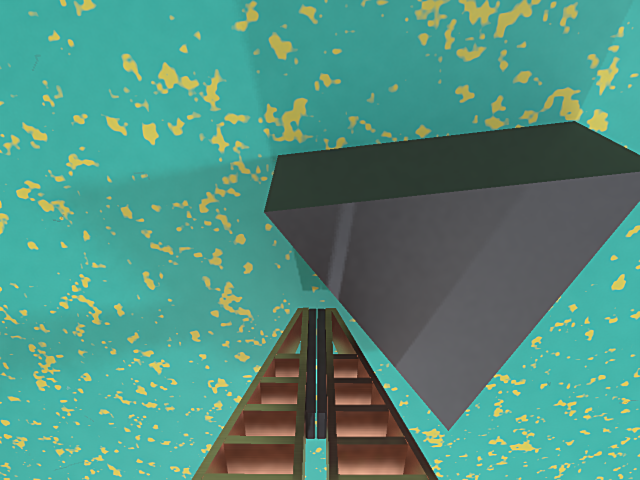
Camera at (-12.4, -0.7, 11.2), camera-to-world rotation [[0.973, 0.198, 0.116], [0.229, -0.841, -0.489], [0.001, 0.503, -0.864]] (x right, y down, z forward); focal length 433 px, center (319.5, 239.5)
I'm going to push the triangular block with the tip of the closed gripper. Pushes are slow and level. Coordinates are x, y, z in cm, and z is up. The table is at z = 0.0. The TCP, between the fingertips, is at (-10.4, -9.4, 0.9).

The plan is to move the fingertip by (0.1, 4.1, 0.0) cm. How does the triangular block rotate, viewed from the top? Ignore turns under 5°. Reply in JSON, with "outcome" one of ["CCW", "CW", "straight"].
{"outcome": "CW"}
